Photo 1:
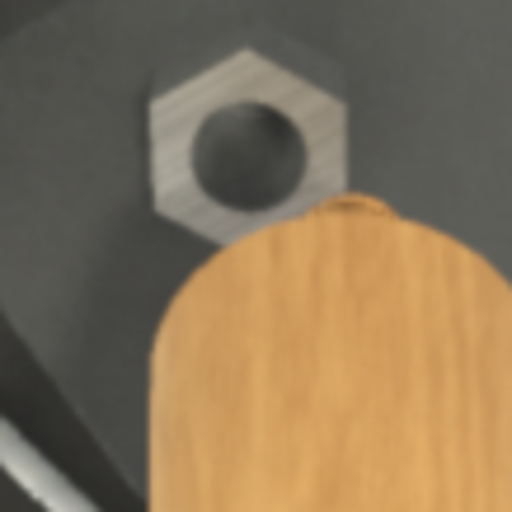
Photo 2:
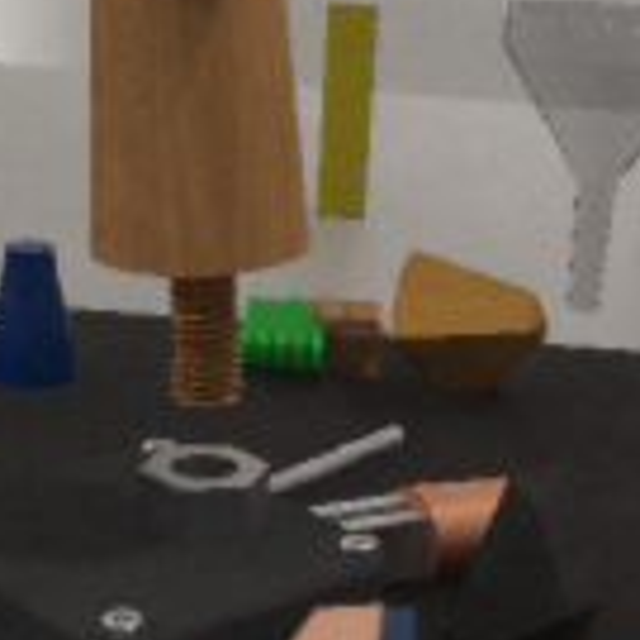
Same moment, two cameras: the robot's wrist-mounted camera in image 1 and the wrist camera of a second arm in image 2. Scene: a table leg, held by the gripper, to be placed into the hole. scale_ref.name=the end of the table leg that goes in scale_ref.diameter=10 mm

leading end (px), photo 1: (351, 245)
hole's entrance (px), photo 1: (248, 158)
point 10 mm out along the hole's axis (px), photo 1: (245, 207)
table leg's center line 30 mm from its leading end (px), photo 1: (345, 455)
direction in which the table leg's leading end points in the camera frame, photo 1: [0.02, -0.69, 0.72]
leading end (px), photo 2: (208, 396)
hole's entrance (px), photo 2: (205, 466)
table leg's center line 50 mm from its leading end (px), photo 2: (190, 35)
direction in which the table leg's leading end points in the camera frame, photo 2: [0.01, 0.94, 0.35]
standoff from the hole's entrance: 14 mm
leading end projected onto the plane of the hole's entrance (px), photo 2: (205, 489)
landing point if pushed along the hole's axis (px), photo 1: (350, 173)
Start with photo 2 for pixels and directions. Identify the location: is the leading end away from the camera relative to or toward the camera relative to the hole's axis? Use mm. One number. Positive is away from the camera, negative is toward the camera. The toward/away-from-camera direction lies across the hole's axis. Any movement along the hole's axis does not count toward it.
-9
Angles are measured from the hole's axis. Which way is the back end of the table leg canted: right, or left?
It's canted left.
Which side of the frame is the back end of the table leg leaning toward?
Left
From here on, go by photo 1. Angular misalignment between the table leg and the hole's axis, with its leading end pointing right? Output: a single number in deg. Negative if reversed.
+1.2
